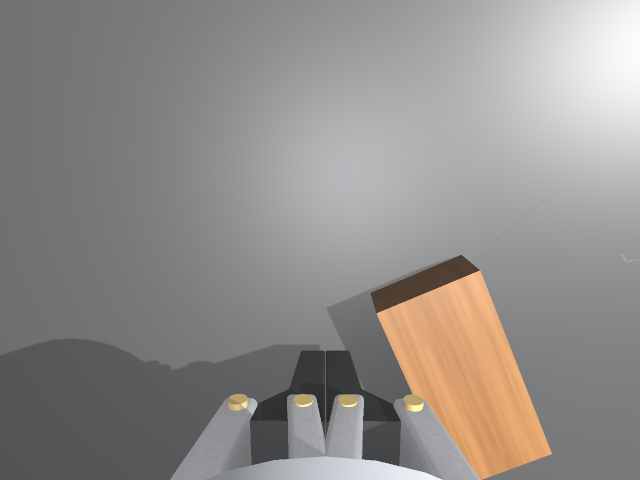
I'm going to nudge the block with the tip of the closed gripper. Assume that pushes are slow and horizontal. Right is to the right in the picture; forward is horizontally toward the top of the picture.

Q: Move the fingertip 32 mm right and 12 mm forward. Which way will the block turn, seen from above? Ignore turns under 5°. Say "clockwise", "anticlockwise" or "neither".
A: clockwise

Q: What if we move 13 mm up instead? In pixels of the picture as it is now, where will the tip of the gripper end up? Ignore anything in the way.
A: (325, 395)
